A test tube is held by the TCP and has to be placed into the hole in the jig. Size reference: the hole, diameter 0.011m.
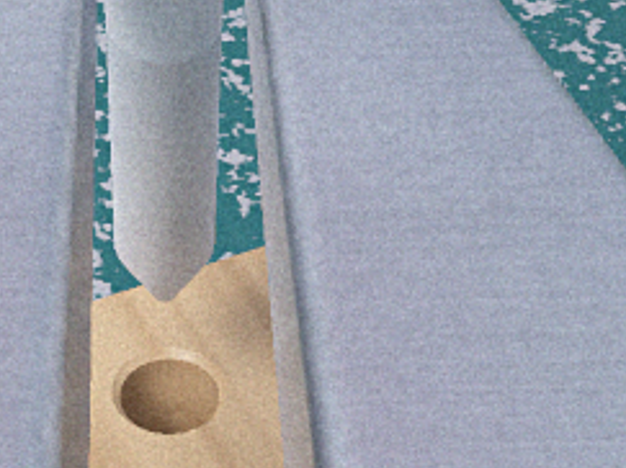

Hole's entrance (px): [169, 389]
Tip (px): [164, 291]
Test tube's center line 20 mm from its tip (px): [164, 173]
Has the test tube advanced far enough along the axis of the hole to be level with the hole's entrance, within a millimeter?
No
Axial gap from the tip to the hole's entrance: 11.8 mm
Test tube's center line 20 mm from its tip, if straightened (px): [158, 133]
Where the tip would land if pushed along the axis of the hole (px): [167, 378]
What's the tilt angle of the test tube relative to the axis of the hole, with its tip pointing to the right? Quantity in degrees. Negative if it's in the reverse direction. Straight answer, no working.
-1
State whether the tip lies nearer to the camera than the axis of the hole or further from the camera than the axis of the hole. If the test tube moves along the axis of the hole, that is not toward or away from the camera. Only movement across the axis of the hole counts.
Further
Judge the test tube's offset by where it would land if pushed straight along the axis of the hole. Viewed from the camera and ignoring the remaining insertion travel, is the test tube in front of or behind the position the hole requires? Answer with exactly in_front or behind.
behind
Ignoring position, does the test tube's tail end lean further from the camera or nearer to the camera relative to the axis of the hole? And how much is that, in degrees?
Nearer, 17°
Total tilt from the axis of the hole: 17°
